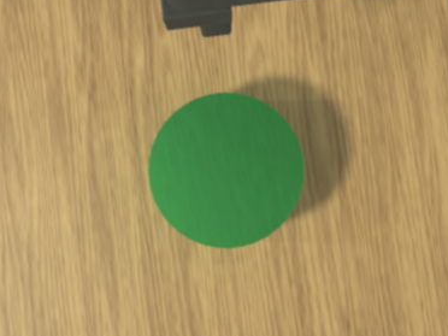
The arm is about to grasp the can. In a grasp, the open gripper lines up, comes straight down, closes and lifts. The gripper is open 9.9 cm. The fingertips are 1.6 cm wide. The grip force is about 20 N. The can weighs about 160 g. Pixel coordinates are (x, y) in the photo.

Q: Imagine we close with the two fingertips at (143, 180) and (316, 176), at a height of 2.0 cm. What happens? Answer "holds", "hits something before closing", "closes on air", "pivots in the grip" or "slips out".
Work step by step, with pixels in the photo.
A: Way in: clear.
The fingers overlap it by 1.5 cm from their tips.
Width at the pads: 8.4 cm
Once gripped, the pads press on it head-on.
Weight: about 160 g
Center of mass: (226, 169), 0.5 cm horizontally from the middle of where it's gripped
The pads can hold that.
Answer: holds
